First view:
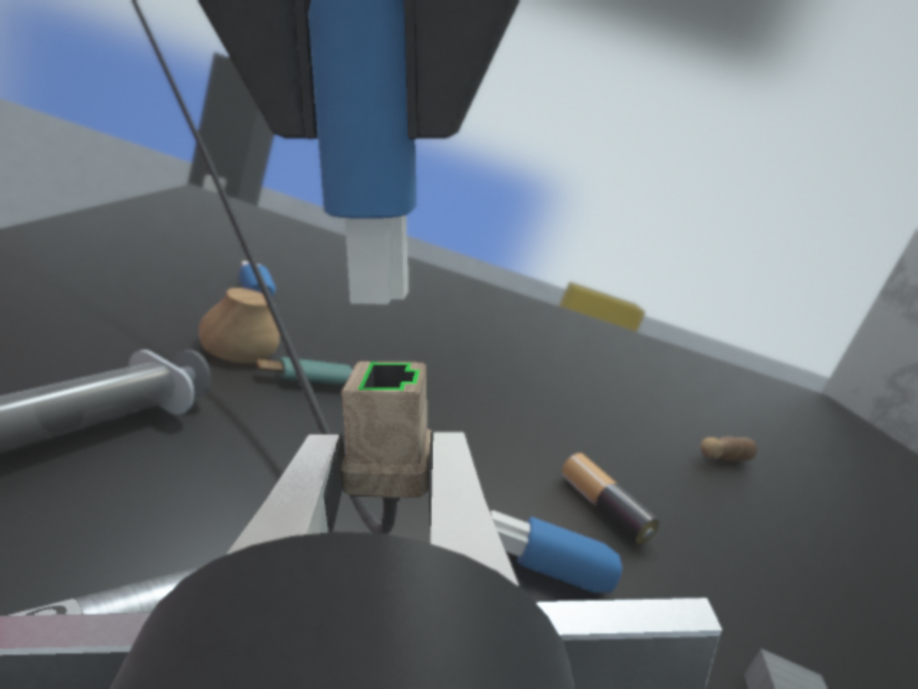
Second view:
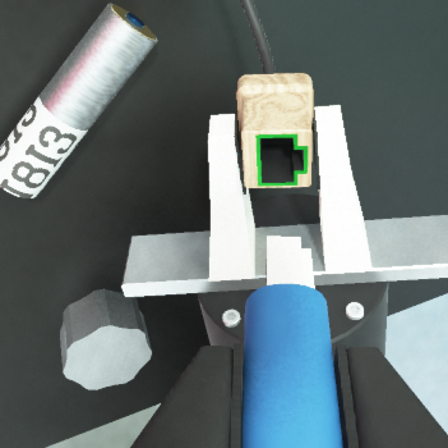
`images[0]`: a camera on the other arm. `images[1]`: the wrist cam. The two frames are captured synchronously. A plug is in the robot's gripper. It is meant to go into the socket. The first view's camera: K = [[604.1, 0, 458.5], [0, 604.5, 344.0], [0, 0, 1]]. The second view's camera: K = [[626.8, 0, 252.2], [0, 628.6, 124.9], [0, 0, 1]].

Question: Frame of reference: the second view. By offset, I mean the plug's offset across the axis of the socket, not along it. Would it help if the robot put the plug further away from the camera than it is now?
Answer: No

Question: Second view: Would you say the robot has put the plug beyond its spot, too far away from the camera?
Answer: Yes

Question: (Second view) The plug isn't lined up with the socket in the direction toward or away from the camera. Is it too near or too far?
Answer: Too far
